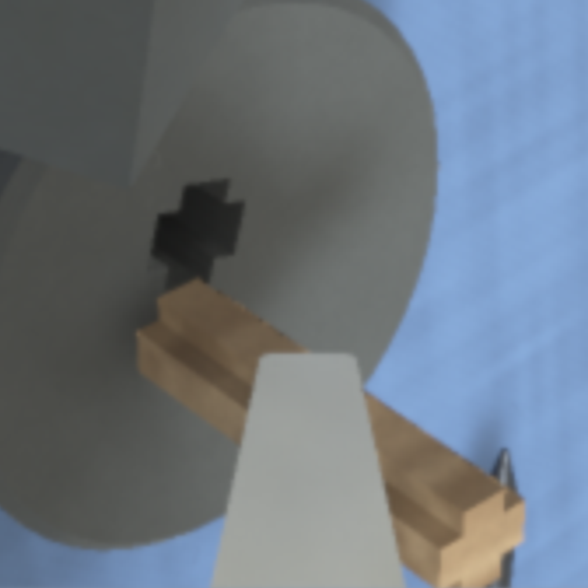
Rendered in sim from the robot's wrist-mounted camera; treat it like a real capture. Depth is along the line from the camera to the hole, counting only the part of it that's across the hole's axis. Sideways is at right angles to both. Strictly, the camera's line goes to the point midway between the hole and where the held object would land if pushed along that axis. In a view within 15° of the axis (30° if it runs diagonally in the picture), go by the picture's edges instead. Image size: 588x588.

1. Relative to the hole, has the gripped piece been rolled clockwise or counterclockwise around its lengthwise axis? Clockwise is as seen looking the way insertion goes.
counterclockwise
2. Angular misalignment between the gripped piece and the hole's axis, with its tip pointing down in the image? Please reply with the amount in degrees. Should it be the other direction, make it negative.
-1
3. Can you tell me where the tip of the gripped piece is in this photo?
(179, 331)
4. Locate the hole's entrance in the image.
(196, 234)
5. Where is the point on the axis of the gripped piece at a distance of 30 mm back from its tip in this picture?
(477, 541)
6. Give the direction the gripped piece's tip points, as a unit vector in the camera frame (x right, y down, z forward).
[-0.66, -0.45, 0.60]
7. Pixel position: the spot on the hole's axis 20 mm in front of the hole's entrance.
(391, 359)
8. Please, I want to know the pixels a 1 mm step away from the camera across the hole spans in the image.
9.4
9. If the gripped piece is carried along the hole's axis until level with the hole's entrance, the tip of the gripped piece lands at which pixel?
(162, 319)
